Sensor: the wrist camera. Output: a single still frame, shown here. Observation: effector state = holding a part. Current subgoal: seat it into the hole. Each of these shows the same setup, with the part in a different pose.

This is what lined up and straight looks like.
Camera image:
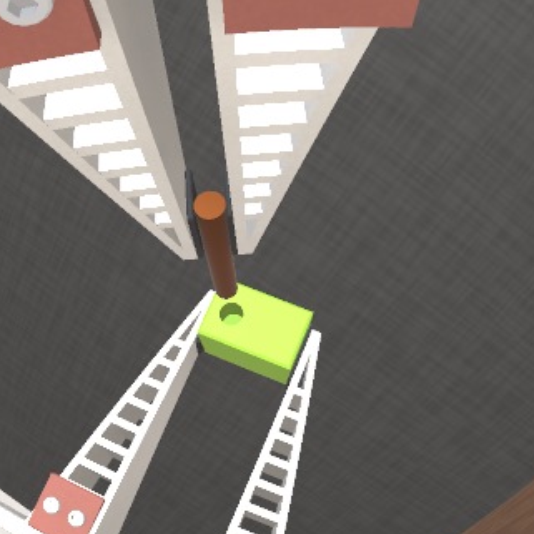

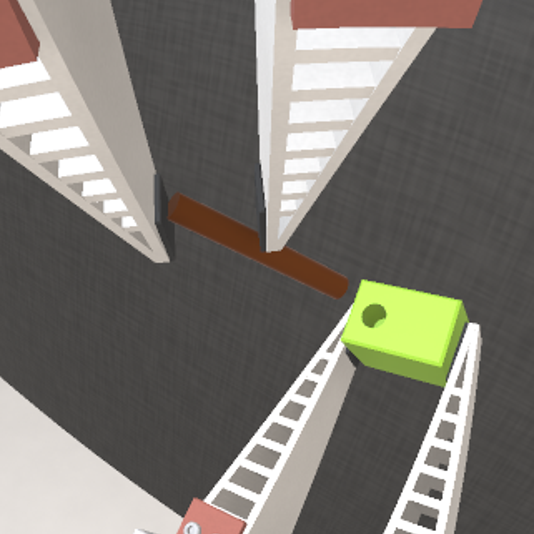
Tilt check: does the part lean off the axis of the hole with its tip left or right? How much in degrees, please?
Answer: 27° right
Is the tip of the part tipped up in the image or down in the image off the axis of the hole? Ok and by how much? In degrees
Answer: 6° down
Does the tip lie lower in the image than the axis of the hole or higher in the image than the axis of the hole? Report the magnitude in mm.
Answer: 1.6 mm lower
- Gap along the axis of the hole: 24.1 mm

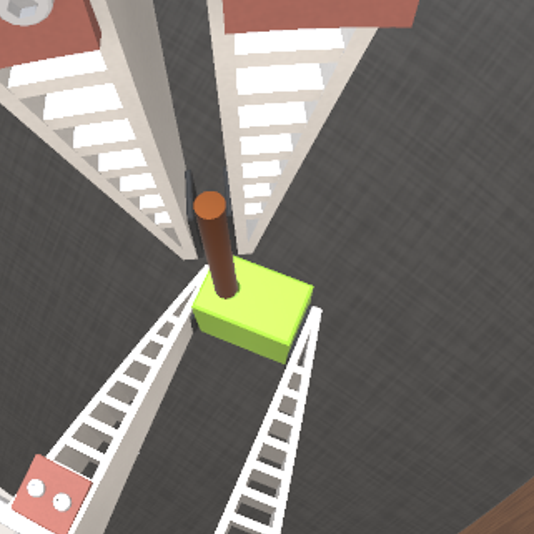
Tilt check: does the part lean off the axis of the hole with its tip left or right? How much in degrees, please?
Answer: 0°
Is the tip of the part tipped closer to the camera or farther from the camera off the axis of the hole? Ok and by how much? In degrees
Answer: 0°
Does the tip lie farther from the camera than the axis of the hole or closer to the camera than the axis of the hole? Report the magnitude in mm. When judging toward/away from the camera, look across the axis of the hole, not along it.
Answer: 4.6 mm closer
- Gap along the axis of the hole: 12.3 mm

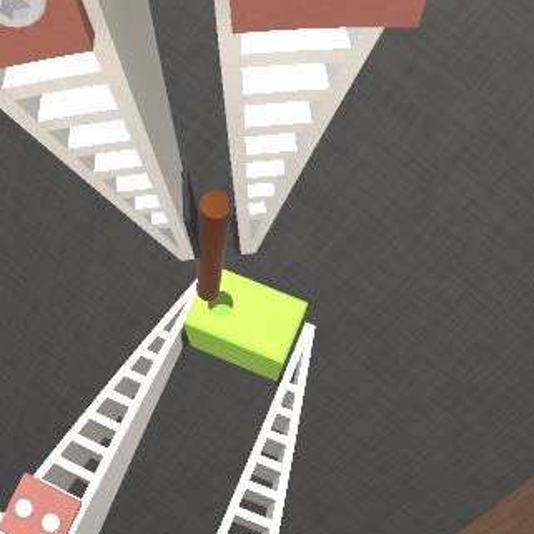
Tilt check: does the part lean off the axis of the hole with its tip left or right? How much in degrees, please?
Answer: 5° left
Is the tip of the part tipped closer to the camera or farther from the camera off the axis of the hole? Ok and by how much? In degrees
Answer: 0°
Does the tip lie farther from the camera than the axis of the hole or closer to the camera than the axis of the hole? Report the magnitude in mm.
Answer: 0.5 mm farther
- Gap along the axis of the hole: 10.3 mm

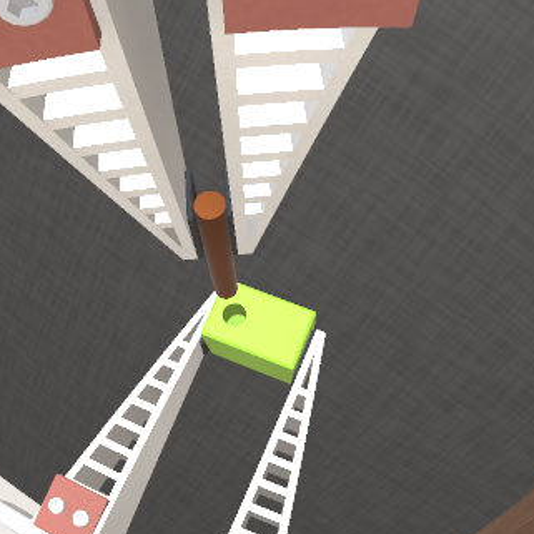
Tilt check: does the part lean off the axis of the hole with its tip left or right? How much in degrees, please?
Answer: 2° left
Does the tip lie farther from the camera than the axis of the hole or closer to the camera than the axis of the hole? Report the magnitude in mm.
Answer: 0.1 mm farther
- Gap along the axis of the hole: 23.2 mm

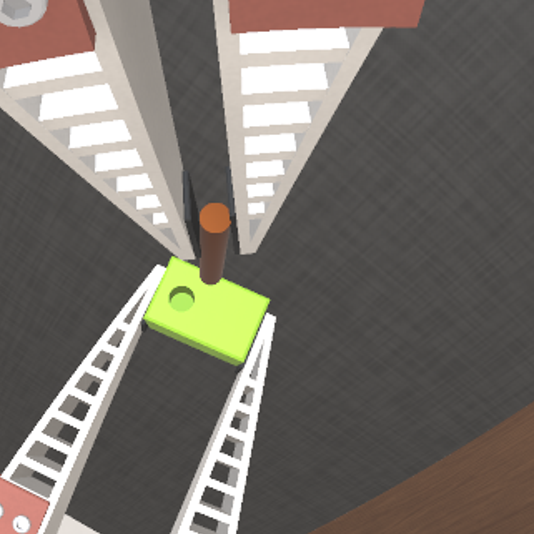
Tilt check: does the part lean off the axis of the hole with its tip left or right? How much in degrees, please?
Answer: 1° right
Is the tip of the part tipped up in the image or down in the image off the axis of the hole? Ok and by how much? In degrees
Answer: 2° down
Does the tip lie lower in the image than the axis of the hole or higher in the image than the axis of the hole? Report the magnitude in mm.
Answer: 5.8 mm higher
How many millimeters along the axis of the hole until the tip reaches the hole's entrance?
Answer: Unclear from nearly end-on: roughly 0 to 17 mm. A side view would settle it.

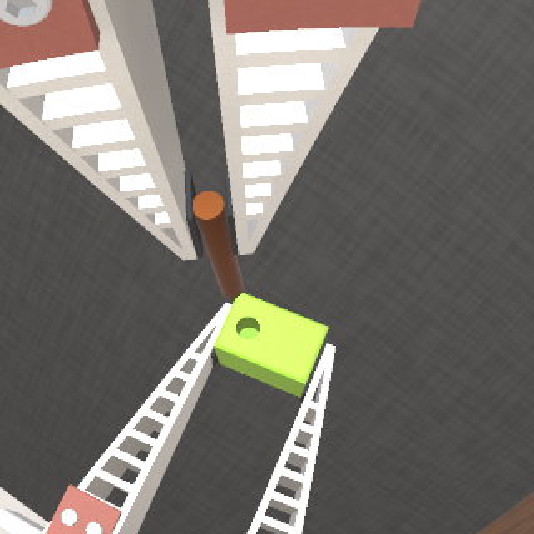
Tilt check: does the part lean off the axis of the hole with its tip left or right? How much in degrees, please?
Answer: 2° right
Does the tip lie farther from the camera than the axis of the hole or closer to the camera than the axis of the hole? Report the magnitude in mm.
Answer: 4.2 mm farther
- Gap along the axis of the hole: 25.5 mm

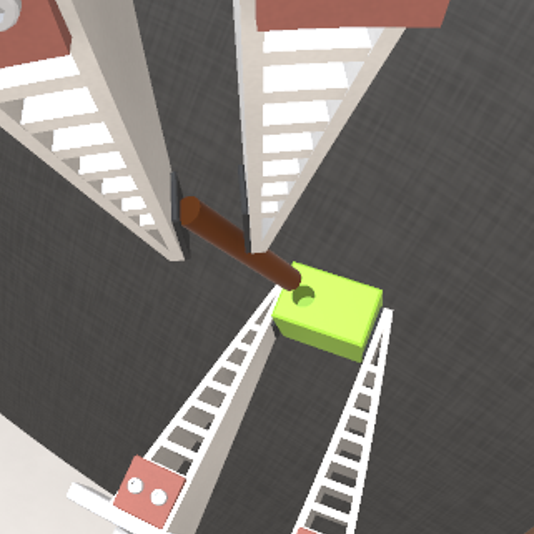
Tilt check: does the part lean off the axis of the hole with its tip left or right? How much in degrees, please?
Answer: 17° right
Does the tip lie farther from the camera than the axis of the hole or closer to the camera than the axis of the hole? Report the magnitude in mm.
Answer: 5.3 mm closer
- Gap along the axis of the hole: 30.3 mm
